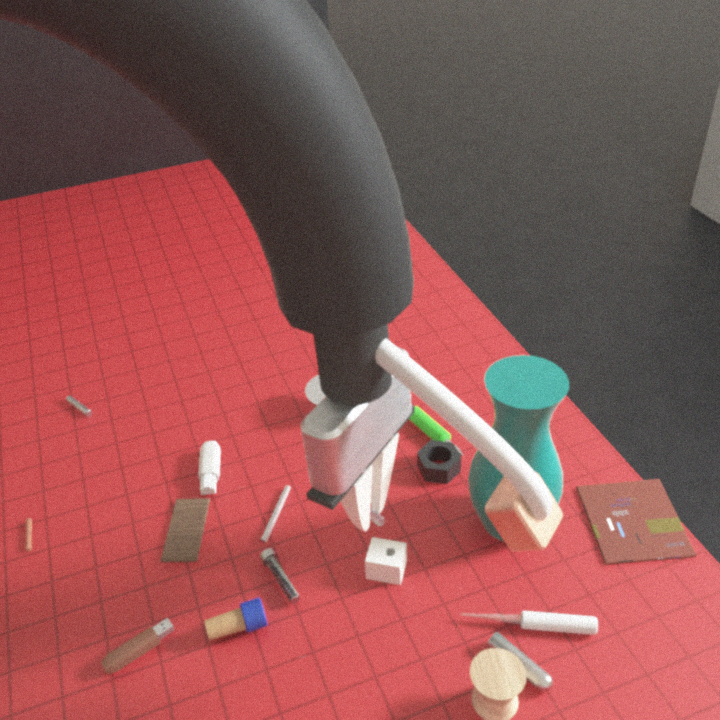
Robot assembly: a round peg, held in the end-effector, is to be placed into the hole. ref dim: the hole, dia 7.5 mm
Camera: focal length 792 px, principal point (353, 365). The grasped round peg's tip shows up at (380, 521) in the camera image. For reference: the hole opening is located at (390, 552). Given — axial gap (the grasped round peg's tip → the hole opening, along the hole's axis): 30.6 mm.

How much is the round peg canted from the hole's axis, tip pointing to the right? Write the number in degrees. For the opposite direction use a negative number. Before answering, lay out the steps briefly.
Tip at (380, 521)
20 mm back along its center line: (371, 514)
If it were straight, that would be at (379, 502)
The difference has a component of 8.4 px to the left
At about 1.46 px/mm, that's 8.4 / 1.46 = 5.8 mm
Its rear end leans asin(5.8 / 20) = 17° that way, so its tip points to the right
Answer: 17

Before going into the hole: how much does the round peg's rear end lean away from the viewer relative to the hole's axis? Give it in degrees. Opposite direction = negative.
-24

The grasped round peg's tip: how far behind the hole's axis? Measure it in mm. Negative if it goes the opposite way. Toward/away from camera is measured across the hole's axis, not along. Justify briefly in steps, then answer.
Tip at (380, 521), hole at (390, 552)
Gap along the axis ≈ 30.6 mm
Pushed straight in, it lands at (381, 548)
Its miss has a component of 3.6 px away from the viewer
Scale that way ≈ 1.12 px/mm
Offset = 3.6 / 1.12 = 3.2 mm
Answer: 3.2

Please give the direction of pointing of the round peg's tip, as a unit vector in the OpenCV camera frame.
[0.33, 0.41, 0.85]

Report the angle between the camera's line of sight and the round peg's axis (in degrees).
23 degrees

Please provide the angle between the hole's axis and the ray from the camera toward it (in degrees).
38 degrees

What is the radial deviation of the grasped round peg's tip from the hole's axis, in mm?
7.0 mm
